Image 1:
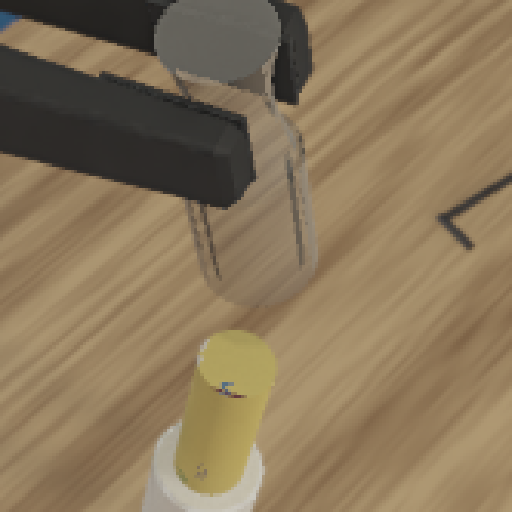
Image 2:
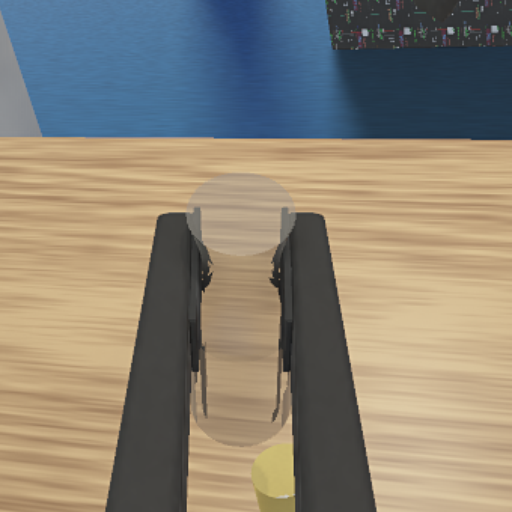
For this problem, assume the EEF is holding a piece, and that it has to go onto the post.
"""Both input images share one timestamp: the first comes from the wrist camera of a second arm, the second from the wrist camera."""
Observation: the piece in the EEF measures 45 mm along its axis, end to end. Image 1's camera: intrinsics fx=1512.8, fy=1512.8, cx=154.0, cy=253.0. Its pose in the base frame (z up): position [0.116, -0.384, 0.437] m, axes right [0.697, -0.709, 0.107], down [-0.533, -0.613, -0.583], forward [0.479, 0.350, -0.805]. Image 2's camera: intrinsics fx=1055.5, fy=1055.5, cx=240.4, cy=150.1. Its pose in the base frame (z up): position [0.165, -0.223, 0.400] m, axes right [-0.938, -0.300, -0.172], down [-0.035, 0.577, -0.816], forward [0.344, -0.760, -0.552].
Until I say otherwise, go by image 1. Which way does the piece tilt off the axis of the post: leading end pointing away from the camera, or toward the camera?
away
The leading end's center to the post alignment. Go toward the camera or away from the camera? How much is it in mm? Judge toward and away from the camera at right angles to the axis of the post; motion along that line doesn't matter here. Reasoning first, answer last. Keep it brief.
Image 1: leading end at (258, 257), post at (237, 363)
Image 2: leading end at (240, 402), post at (284, 469)
Let g be the gap along the axis, d the offset away from image 1's camera, and s the offset to the right in image 1
s ≈ -1.2 mm
In image 1 it looks 14.1 mm out along the axis: 0.55 g + 0.84 d = 14.1
In image 2 it looks 11.3 mm out along the axis: 0.64 g - 0.04 d + 0.77 s = 11.3
Solving: g = 19.4 mm, d = 4.1 mm
=> toward, 4.1 mm
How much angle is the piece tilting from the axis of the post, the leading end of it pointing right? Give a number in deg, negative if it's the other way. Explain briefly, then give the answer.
Leading end at (258, 257)
30 mm back along its center line: (232, 119)
If it were straight, that would be at (300, 107)
The difference has a component of 61.5 px left
At about 8.66 px/mm, that's 61.5 / 8.66 = 7.1 mm
Its upper end leans asin(7.1 / 30) = 14° that way, so its leading end points right
=> 14
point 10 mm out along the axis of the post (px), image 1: (248, 324)
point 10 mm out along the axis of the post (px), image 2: (274, 429)
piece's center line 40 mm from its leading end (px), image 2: (240, 238)
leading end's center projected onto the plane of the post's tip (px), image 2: (261, 482)
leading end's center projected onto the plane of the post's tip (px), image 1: (236, 337)
